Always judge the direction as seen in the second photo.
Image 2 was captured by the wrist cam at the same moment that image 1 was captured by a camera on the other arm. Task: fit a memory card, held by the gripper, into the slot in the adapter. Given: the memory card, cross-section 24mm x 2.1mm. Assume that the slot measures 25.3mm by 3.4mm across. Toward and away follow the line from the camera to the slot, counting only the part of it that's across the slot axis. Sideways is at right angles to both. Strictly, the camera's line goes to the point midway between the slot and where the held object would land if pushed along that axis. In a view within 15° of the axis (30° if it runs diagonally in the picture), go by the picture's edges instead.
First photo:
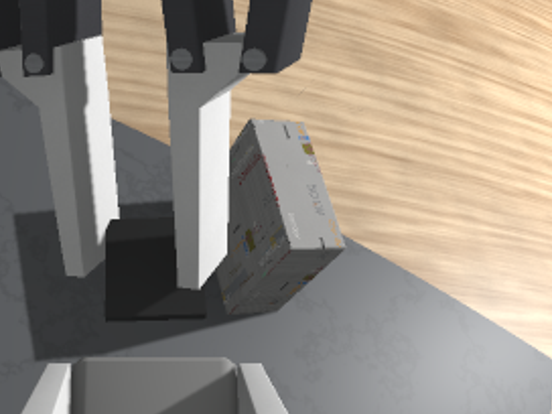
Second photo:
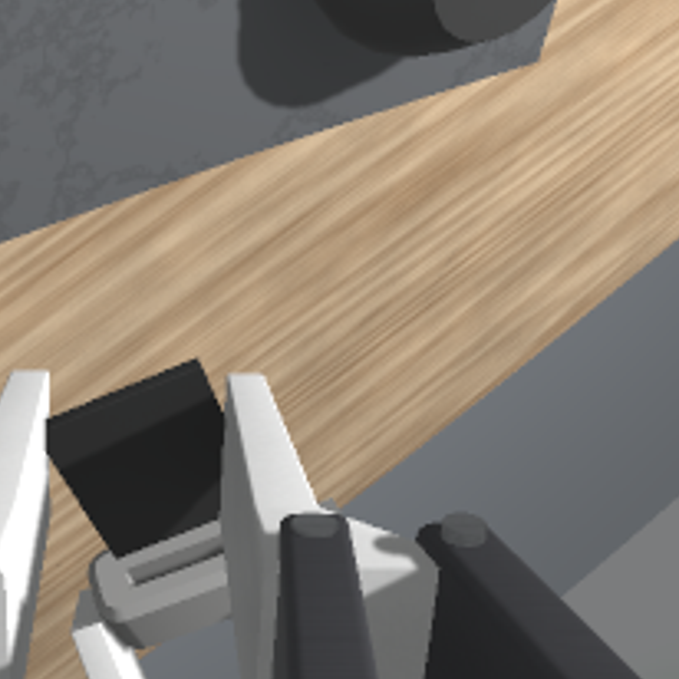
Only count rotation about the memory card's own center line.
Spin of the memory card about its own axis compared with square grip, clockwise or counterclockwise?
counterclockwise

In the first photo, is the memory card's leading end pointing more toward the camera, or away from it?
toward

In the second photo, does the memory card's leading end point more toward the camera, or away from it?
away

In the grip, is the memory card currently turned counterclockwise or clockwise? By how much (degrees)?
13° counterclockwise
